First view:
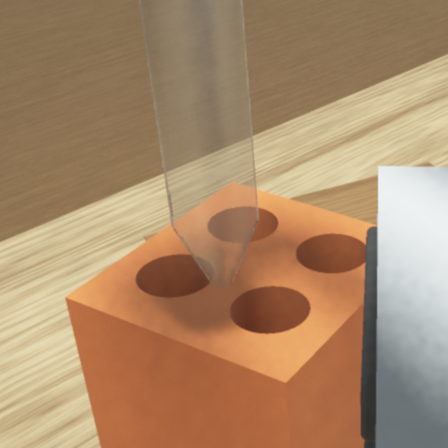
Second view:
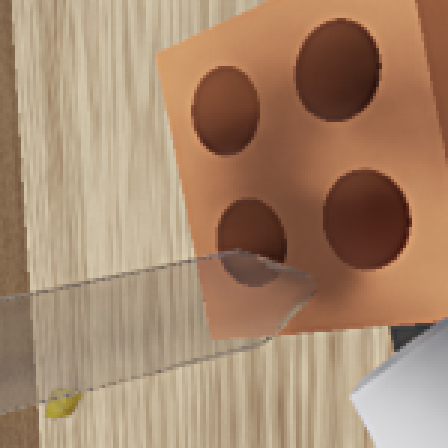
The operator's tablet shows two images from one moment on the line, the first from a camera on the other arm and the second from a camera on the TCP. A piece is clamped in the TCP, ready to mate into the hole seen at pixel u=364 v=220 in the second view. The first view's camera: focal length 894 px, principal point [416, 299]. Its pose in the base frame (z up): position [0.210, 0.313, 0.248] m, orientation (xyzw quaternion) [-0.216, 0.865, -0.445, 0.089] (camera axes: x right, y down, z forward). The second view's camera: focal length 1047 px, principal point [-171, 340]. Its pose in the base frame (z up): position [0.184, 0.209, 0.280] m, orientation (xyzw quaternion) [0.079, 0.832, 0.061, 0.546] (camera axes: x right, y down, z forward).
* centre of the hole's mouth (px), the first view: [270, 309]
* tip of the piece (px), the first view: [222, 282]
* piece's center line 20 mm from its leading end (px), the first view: [210, 175]
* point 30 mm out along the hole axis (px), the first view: [259, 156]
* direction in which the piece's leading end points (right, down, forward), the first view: [-0.04, 0.81, 0.59]
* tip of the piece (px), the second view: [306, 284]
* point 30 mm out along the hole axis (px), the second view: [201, 253]
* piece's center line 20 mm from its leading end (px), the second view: [197, 309]
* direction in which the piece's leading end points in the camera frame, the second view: [0.90, -0.19, 0.40]
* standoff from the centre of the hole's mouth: 9 mm
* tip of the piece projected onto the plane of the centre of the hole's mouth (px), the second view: [350, 274]
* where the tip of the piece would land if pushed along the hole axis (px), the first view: [226, 323]

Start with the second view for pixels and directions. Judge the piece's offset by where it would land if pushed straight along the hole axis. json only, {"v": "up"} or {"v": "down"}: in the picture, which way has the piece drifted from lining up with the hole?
{"v": "down"}

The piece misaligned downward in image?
Yes

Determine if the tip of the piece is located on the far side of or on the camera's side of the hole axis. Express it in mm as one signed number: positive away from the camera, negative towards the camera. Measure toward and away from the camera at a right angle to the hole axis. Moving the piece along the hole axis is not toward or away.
4
